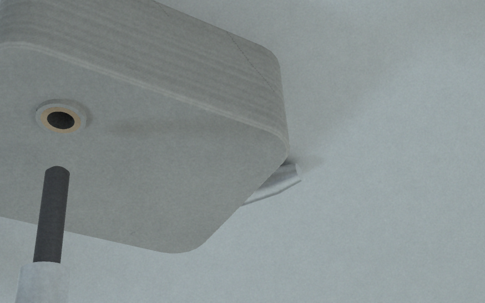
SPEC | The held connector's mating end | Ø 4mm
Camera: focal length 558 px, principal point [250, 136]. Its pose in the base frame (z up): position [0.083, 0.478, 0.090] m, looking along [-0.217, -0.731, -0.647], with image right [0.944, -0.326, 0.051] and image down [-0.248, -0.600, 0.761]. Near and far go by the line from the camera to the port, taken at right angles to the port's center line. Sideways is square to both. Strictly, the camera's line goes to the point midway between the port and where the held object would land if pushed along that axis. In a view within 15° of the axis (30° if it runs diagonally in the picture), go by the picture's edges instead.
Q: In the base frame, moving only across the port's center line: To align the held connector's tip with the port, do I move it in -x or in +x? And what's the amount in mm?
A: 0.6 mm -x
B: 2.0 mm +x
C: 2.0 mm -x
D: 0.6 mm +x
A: B
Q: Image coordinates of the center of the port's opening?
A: [60, 120]
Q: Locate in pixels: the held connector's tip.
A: [57, 170]
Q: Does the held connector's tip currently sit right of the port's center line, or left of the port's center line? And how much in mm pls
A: 1.3 mm right
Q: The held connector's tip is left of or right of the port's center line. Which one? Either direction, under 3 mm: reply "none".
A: none
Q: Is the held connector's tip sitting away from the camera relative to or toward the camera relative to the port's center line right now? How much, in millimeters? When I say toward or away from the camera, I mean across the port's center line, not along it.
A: 4.6 mm away
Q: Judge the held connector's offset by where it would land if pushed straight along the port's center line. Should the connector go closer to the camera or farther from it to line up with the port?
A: Closer
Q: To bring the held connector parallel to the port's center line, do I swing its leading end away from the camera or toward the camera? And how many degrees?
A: 4° away
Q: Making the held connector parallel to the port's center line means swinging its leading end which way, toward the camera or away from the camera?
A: Away
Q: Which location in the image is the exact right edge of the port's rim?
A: [74, 123]
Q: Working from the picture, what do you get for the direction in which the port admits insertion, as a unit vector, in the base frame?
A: [0.00, 0.00, -1.00]
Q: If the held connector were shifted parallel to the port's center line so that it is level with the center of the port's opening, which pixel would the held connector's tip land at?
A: [64, 138]
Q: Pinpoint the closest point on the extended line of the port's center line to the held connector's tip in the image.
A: [53, 152]
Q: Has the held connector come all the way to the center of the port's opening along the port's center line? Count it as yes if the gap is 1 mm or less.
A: No
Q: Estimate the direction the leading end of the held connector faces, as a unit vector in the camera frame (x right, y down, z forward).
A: [-0.09, -0.82, 0.57]
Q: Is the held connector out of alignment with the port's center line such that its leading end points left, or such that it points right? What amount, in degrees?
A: 4° left
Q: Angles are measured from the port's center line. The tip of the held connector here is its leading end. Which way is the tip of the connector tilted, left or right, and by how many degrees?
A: Left, 4 degrees
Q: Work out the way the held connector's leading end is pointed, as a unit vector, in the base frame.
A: [-0.01, 0.10, -0.99]
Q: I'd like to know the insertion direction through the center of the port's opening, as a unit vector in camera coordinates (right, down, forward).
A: [-0.05, -0.76, 0.65]
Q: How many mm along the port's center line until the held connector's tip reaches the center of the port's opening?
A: 7.2 mm
